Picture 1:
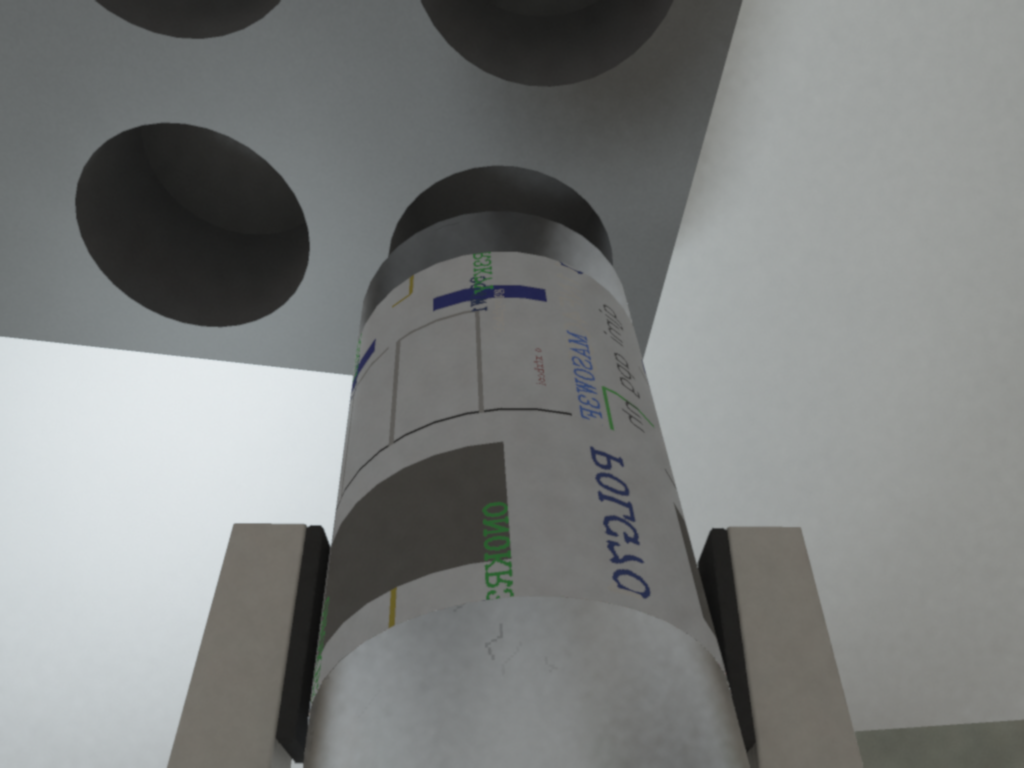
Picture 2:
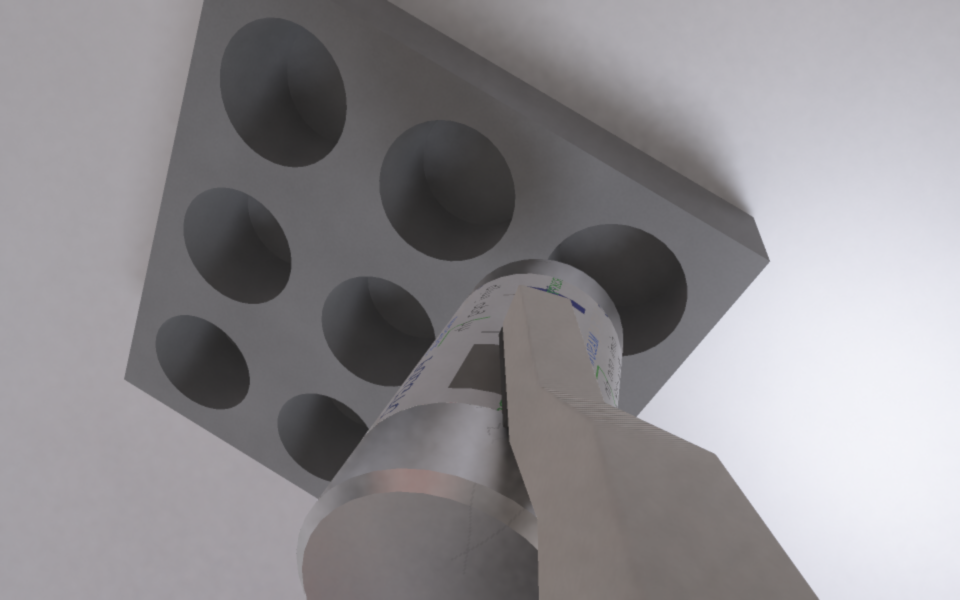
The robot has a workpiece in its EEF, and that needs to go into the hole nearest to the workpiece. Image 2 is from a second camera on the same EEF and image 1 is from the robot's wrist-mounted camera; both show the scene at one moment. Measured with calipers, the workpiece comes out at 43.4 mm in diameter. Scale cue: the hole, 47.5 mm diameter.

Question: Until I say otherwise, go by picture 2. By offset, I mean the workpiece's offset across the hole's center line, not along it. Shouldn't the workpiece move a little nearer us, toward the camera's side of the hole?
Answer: No
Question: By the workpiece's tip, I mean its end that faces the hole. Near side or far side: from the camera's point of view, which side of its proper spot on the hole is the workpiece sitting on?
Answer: Near side
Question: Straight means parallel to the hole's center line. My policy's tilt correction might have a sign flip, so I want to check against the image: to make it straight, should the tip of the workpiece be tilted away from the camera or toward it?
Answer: The tip should be tilted toward the camera.
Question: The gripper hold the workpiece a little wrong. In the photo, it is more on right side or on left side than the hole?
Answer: Left side
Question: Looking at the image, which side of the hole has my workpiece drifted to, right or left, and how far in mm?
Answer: Left, 16 mm
